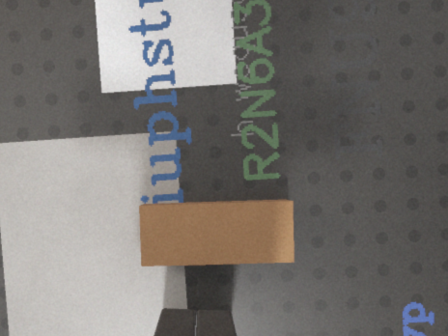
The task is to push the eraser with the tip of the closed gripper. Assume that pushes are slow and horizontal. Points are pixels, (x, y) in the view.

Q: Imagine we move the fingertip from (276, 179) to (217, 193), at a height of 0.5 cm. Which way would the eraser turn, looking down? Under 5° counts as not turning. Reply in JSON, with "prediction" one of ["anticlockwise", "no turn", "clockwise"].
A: {"prediction": "no turn"}
